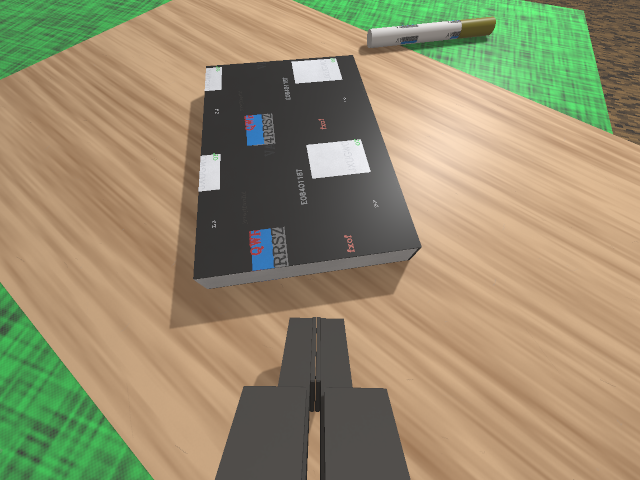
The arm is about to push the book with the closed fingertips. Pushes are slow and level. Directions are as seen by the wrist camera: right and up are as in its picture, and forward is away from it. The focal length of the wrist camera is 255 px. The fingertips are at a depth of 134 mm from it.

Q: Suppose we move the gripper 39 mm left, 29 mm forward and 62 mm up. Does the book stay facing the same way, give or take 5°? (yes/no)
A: no

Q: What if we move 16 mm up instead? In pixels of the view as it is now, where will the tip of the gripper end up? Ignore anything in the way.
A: [316, 300]

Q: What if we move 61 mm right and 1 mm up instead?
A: [431, 328]
